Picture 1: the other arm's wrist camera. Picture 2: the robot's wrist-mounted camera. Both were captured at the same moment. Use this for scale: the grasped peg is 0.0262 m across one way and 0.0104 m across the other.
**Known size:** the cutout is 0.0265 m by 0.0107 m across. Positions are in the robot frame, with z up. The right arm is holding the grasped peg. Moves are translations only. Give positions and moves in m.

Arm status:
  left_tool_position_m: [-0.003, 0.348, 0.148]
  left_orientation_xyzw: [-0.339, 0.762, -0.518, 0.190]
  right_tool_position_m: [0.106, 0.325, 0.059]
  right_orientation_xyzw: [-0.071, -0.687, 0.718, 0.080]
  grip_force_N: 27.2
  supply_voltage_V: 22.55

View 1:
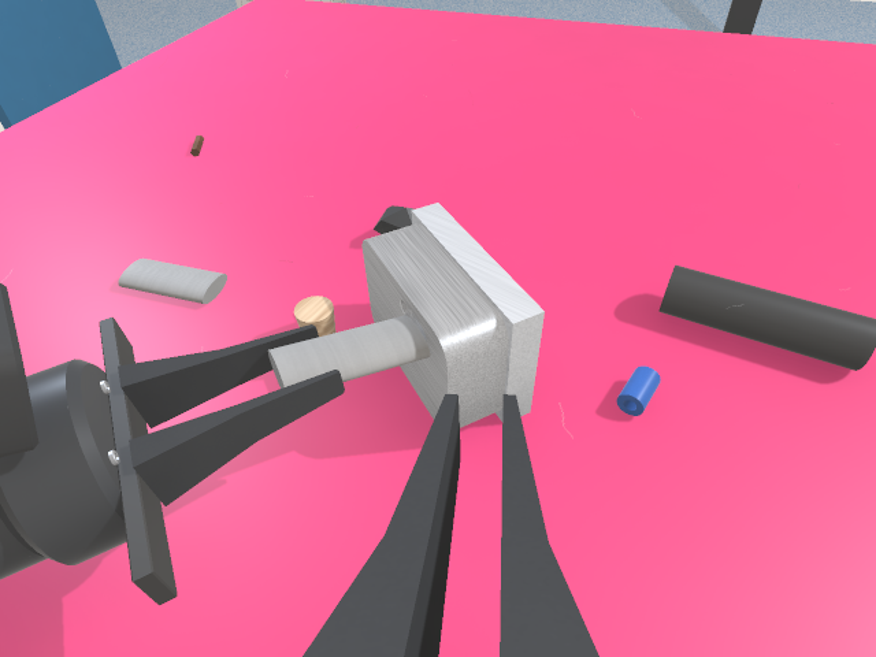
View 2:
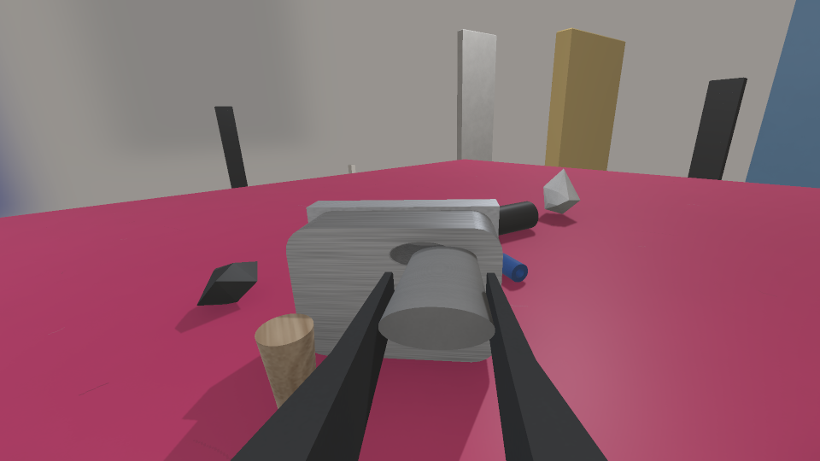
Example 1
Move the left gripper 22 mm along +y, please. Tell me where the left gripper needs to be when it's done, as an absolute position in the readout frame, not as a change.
[-0.003, 0.370, 0.148]
